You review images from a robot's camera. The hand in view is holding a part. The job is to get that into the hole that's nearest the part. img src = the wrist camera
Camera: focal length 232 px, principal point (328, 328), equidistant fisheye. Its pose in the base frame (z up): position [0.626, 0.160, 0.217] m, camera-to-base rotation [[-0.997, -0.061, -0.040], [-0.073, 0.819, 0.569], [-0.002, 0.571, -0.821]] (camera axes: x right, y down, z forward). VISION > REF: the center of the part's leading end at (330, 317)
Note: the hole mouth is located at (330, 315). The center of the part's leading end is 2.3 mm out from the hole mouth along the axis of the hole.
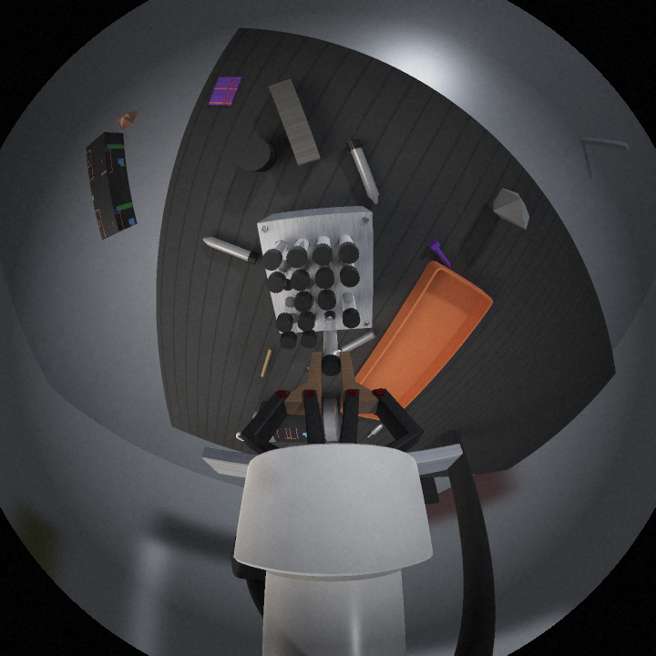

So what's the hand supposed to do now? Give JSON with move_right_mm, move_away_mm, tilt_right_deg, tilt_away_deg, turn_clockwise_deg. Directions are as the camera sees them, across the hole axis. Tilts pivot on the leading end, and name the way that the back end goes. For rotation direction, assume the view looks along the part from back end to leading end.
{"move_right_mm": 0.0, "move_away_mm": 0.0, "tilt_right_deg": 0, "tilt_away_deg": 0, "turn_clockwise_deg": 0}

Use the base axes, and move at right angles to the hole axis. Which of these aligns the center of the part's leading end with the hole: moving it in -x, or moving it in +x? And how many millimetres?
0 mm

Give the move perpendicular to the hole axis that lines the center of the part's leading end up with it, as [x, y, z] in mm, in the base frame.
[0.0, 0.0, 0.0]

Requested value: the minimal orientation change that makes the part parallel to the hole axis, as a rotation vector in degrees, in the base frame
[0, 0, 0]
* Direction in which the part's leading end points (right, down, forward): [0.00, -0.57, 0.82]
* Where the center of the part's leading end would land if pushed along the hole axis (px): (330, 315)
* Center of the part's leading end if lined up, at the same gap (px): (330, 317)
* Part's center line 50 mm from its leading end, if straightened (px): (330, 358)
